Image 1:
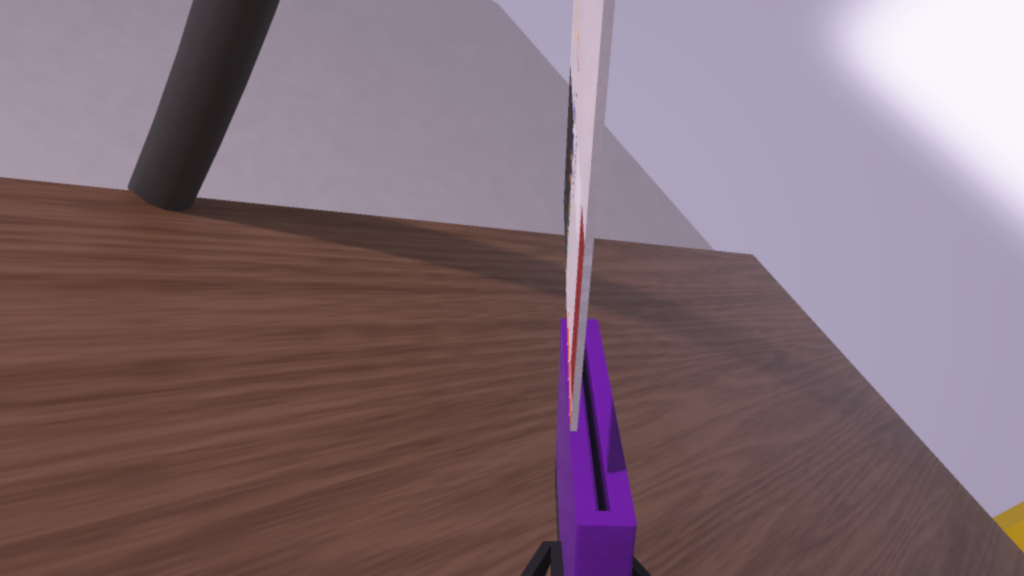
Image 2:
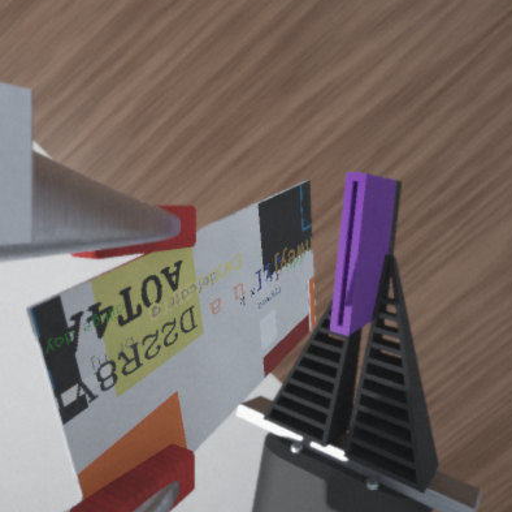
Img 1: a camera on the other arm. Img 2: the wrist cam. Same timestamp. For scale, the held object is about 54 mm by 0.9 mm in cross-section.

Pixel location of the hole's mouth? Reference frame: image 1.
[589, 397]
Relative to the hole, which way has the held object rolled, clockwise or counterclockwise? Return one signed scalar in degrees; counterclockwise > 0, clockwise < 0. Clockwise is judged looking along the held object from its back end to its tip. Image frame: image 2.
-1
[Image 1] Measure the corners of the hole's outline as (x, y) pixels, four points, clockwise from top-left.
[576, 327], [584, 327], [610, 505], [598, 504]
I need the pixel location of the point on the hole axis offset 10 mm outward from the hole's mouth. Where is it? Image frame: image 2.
[336, 256]
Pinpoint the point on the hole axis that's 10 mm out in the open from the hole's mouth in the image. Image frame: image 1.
[592, 347]
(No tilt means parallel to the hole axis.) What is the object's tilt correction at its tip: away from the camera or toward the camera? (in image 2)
The tip needs 6° away from the camera.
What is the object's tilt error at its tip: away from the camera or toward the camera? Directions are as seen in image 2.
The tip is off by 6° toward the camera.
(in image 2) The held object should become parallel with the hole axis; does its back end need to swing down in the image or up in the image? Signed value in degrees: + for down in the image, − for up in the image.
-16
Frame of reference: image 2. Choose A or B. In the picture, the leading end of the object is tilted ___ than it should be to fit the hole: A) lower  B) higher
B
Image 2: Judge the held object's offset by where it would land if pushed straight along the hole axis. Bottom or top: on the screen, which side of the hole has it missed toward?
top
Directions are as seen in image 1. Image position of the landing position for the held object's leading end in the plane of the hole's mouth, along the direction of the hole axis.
[564, 397]
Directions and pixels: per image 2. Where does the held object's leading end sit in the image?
[312, 256]
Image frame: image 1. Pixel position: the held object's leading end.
[569, 295]
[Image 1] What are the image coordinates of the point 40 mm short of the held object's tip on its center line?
[583, 55]
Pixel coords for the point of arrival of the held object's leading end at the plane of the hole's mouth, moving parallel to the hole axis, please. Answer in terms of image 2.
[337, 251]
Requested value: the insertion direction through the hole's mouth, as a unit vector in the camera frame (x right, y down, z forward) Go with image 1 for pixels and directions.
[0.00, 0.91, 0.41]
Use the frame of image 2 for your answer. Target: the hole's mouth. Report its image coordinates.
[347, 253]
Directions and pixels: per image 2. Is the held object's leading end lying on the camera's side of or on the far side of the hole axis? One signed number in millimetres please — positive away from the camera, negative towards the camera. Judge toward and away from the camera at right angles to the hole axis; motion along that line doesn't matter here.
4.1
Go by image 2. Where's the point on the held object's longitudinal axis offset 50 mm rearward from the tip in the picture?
[209, 334]
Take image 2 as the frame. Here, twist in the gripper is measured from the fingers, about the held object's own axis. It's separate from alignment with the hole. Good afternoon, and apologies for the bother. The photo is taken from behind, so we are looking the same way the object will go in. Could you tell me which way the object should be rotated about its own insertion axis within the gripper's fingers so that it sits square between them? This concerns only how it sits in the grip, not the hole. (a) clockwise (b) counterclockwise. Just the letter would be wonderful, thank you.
b
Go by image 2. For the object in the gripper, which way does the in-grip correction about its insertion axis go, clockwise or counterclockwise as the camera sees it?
counterclockwise
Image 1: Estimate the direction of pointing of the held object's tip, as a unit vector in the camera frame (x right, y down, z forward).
[0.01, 0.75, 0.66]
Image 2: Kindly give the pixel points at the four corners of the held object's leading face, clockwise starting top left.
[308, 183], [310, 183], [315, 321], [313, 321]
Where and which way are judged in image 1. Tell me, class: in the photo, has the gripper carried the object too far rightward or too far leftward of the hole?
It has carried it too far leftward.
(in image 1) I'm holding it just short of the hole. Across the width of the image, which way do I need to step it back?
To the right.
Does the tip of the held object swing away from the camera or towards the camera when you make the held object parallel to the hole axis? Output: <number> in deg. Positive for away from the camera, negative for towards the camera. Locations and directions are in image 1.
-17
